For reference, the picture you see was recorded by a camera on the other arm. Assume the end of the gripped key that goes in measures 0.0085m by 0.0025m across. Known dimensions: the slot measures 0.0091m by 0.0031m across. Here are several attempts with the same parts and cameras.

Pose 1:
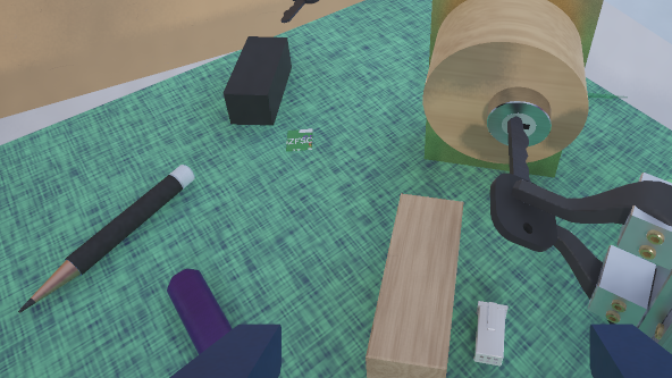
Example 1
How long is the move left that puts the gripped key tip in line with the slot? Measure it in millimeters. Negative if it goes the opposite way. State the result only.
-1
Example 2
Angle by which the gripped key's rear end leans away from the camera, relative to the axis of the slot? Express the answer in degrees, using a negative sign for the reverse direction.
+2
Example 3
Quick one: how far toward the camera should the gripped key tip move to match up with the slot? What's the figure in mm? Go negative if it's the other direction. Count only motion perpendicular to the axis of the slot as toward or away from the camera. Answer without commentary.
-6
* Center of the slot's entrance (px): (518, 125)

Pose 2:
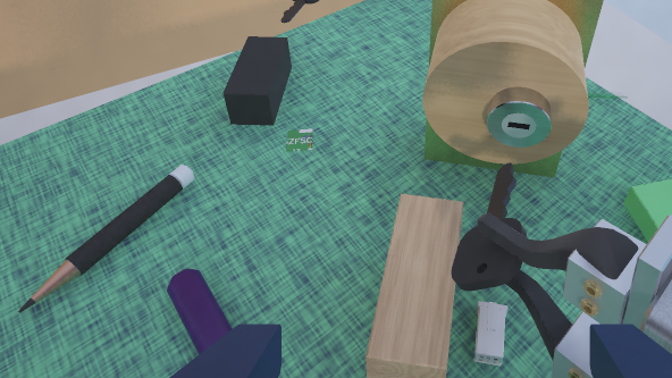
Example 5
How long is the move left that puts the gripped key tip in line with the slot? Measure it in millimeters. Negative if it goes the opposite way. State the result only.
-3
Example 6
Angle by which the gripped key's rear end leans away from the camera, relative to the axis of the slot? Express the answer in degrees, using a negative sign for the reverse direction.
-7
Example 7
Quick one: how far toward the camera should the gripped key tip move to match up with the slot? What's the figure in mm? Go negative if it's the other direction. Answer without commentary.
+5
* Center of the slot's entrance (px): (518, 125)

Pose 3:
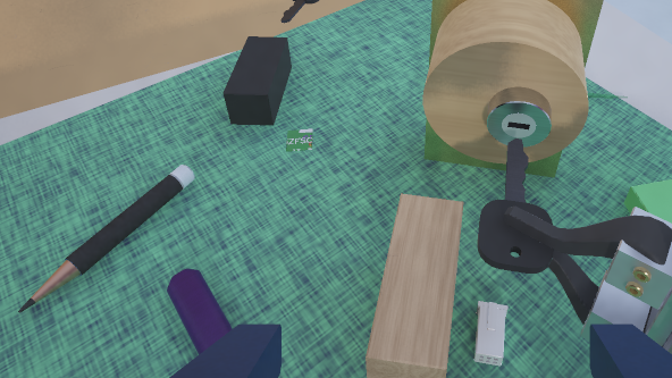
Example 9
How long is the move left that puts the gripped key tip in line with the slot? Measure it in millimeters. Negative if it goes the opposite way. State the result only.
0
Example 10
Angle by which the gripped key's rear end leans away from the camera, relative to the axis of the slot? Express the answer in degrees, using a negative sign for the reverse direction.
0
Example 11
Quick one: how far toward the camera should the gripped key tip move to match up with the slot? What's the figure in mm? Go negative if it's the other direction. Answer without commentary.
0
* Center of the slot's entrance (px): (518, 125)

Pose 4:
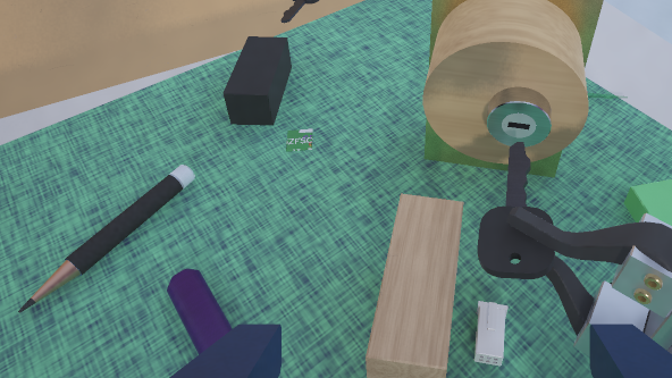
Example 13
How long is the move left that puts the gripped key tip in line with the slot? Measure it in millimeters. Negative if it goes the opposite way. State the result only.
+1
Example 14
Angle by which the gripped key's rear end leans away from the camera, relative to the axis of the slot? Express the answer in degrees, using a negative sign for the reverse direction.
+1
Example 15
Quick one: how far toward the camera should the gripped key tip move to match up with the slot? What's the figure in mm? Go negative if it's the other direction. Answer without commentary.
-1
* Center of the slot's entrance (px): (518, 125)

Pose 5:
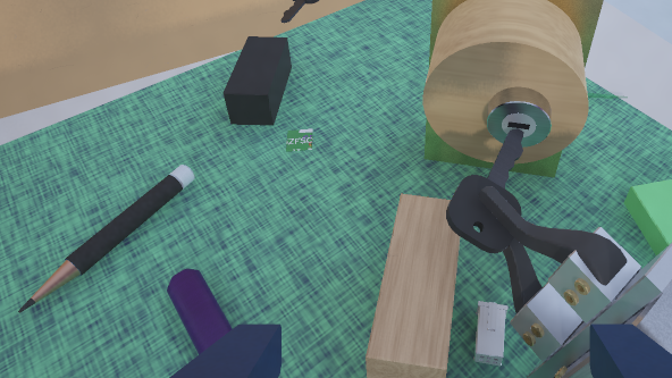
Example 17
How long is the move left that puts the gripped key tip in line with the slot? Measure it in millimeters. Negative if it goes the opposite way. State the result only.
+1
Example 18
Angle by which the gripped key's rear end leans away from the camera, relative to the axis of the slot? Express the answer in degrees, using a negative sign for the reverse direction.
-1
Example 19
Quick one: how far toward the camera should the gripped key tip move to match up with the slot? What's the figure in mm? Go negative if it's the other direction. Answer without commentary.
+3
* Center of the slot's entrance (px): (518, 125)

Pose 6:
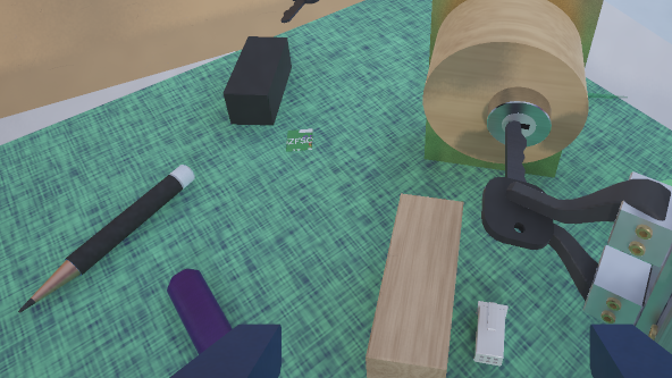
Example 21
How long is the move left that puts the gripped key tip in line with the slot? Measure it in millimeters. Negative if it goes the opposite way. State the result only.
-1
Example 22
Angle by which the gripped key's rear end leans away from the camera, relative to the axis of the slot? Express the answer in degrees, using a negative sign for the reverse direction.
0
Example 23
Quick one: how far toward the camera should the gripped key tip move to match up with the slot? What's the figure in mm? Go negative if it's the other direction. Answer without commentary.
-2
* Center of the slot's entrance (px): (518, 125)

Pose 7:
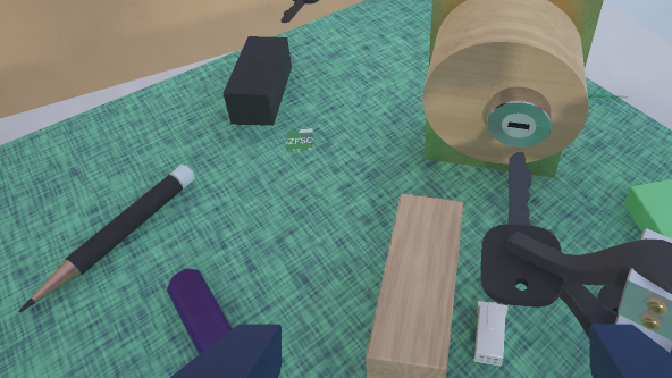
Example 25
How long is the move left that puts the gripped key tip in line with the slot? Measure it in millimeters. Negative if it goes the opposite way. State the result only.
+1
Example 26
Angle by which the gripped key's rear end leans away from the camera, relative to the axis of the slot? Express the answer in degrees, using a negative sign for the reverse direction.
+3
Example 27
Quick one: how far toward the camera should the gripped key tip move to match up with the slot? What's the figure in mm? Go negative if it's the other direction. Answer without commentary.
-7
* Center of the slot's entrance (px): (518, 125)

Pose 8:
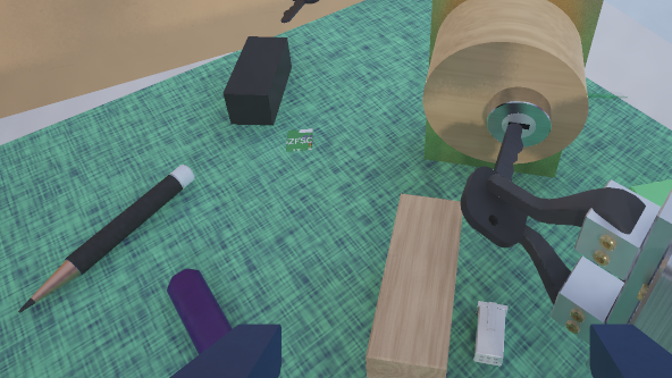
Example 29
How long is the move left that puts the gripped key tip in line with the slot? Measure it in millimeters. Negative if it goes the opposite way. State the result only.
0
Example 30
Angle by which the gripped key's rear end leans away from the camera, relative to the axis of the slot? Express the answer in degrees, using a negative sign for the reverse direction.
-4
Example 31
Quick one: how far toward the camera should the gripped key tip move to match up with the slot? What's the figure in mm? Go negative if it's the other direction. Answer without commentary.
0
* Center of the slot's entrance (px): (518, 125)
